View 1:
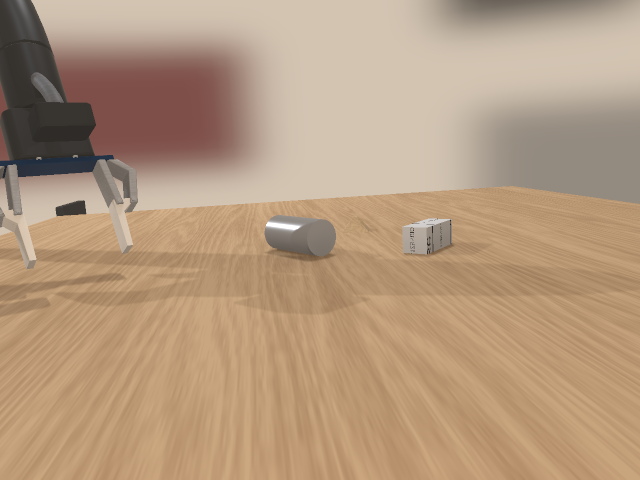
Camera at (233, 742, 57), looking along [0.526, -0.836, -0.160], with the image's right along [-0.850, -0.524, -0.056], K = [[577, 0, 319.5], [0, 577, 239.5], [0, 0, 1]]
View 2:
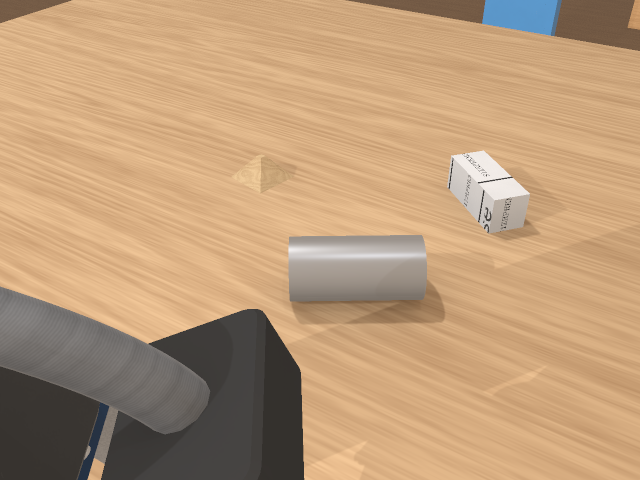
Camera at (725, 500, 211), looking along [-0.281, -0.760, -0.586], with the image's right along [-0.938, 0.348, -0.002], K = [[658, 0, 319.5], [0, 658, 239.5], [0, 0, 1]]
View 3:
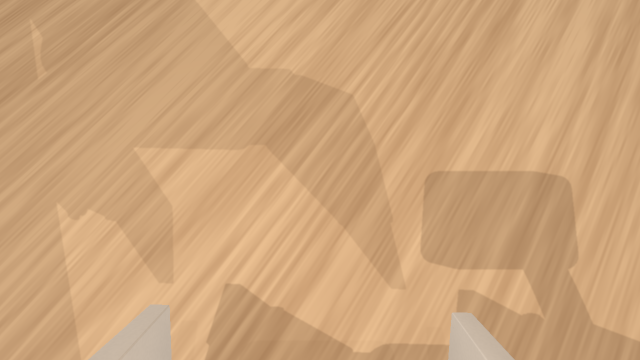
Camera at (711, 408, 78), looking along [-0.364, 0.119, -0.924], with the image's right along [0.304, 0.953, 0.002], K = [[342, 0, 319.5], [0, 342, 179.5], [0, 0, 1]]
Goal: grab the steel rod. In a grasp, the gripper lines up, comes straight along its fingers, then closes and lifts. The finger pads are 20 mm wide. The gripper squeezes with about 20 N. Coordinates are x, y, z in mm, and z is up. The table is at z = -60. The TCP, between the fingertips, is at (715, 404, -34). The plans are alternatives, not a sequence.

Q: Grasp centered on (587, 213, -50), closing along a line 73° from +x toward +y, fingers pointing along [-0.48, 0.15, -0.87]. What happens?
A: It's held firmly, and lifts cleanly.

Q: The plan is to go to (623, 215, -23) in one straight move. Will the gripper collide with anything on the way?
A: Yes.

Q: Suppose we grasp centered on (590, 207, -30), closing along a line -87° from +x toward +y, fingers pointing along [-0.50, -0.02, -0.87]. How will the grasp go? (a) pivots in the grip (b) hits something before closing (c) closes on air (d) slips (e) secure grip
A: d

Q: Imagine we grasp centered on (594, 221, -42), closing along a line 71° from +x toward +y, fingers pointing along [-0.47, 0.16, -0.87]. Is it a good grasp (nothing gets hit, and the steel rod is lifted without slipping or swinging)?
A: Yes

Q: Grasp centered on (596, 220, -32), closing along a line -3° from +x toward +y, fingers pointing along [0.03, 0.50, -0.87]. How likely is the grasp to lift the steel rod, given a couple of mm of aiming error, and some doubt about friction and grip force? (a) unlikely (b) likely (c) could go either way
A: a

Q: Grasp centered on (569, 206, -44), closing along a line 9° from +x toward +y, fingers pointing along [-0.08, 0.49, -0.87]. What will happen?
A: A finger hits the steel rod on the way in.

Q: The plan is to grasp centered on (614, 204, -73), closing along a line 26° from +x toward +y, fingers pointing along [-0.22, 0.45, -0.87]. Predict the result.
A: A finger hits the table on the way in.

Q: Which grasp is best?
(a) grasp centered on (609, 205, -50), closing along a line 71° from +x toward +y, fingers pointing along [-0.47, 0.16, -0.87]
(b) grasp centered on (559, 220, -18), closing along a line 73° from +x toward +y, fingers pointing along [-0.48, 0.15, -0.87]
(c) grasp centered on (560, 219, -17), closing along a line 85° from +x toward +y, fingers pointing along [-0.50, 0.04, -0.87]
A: (a)

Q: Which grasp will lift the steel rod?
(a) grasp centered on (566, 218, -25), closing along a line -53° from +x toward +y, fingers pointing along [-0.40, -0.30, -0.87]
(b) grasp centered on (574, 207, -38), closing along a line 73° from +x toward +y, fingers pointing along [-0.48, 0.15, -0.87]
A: (b)
